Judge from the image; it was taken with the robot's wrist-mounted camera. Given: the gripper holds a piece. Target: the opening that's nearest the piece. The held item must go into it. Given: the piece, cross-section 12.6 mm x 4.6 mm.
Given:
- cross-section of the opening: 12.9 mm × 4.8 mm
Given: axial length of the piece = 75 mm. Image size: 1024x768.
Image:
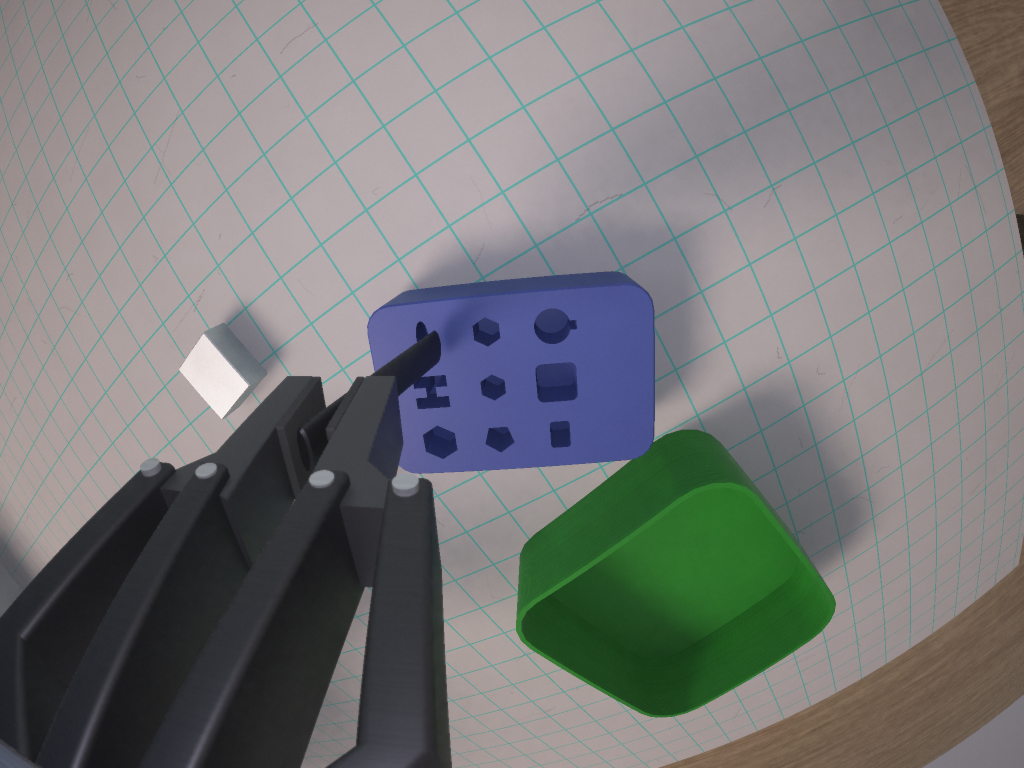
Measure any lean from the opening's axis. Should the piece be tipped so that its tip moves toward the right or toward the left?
Its tip should move toward the left.

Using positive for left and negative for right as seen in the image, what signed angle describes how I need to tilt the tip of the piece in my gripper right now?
14°

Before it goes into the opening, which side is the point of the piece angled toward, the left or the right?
It's angled toward the right.

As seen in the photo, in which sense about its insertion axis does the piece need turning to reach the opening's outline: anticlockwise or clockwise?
anticlockwise

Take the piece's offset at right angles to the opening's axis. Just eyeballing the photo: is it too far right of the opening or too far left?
It's too far right.

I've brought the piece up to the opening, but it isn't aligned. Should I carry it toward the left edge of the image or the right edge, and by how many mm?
The left edge, 6.0 mm

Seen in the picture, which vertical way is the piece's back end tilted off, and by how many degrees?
Down, 3°

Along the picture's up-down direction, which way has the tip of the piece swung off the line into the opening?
Upward

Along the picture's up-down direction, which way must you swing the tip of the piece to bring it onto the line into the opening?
Downward

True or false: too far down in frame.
True

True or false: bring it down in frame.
False

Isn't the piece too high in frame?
No
